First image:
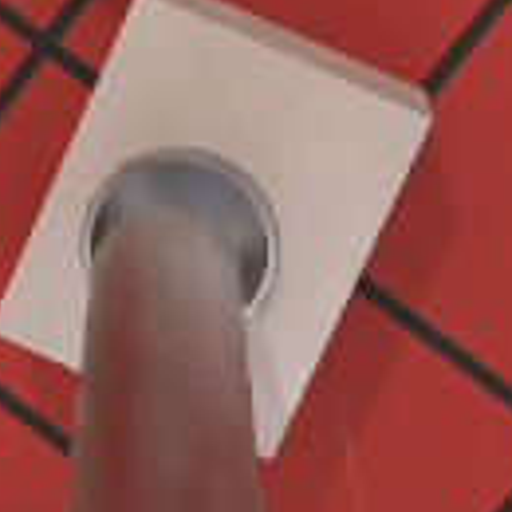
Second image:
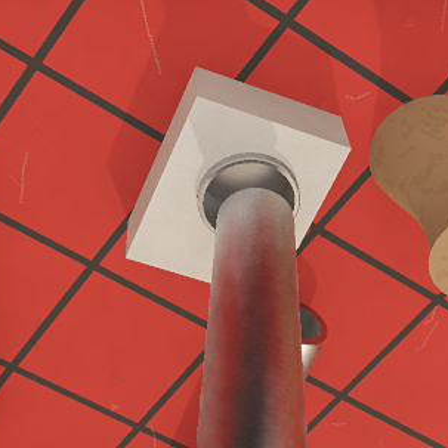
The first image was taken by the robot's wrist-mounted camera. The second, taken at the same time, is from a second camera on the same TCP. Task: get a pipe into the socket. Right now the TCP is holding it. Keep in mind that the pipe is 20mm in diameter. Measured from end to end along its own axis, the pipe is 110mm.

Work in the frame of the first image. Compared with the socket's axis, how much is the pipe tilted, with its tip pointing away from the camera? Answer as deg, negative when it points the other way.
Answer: -3
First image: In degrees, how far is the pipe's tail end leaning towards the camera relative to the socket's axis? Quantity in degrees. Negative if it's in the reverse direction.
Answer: -3
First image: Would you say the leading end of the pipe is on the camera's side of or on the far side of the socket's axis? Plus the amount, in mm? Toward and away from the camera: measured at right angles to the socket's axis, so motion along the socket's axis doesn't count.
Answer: Far side, 0.9 mm
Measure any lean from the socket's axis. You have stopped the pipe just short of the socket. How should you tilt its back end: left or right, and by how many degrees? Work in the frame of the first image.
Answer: Left, 6°
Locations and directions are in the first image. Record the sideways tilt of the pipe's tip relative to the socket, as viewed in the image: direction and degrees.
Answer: Left, 6°
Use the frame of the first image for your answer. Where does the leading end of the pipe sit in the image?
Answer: (165,278)
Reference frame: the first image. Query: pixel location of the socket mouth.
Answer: (178,250)
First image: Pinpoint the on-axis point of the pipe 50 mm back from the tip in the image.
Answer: (164,464)
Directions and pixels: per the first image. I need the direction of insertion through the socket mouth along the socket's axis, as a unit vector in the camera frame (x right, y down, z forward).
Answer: [0.13, -0.13, 0.98]
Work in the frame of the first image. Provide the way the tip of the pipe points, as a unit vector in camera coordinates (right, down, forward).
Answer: [0.04, -0.21, 0.98]
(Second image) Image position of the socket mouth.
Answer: (249,202)
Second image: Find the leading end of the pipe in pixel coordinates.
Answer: (255,222)
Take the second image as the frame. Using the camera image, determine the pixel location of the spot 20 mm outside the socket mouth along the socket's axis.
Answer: (254,247)
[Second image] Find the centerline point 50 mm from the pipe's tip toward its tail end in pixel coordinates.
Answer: (253,344)
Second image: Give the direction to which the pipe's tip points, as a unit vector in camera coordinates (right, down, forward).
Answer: [0.05, -0.38, 0.92]
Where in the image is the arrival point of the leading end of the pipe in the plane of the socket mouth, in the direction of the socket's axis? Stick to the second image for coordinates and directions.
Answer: (252,200)
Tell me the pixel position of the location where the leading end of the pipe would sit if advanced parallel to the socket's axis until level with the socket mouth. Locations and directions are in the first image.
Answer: (171,254)
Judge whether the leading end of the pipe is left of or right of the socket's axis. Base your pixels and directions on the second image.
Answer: Right
